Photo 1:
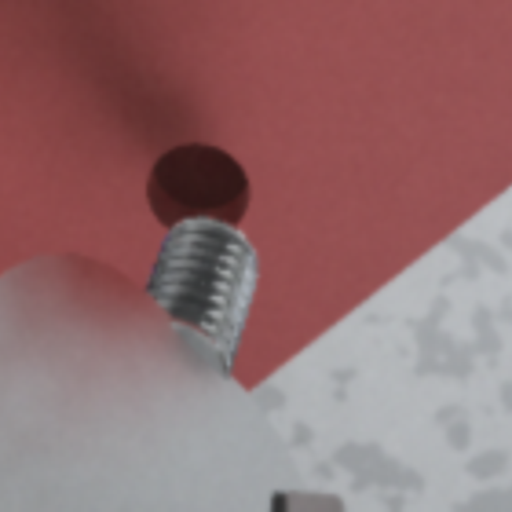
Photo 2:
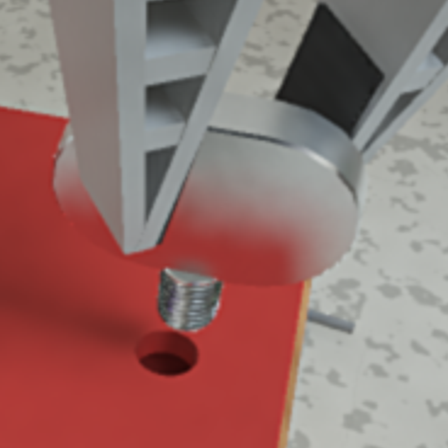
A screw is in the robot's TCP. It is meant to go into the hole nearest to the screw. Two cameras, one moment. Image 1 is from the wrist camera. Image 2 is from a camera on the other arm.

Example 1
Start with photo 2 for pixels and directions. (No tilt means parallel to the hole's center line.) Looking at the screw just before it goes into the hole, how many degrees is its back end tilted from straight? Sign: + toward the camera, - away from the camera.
+14°

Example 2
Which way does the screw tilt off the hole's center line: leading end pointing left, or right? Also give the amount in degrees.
Right, 1 degree

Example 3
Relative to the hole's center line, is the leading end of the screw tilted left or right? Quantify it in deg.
Right, 1 degree

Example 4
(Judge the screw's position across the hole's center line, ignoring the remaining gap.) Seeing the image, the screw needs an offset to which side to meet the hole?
The left

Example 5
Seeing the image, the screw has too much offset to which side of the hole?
The right
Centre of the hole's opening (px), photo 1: (198, 191)
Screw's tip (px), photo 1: (211, 255)
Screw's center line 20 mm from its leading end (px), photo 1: (136, 483)
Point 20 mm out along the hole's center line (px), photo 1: (175, 353)
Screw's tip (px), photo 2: (186, 307)
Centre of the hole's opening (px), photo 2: (167, 352)
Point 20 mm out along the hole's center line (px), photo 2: (186, 235)
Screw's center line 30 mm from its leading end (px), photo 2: (214, 133)
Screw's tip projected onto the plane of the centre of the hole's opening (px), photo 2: (179, 350)
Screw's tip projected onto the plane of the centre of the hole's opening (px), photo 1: (218, 197)

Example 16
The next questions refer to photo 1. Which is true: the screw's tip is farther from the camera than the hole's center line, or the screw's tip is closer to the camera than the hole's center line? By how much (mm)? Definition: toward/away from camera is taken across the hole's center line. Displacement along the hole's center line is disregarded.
0 mm

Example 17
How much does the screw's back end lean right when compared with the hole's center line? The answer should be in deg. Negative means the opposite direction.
-9
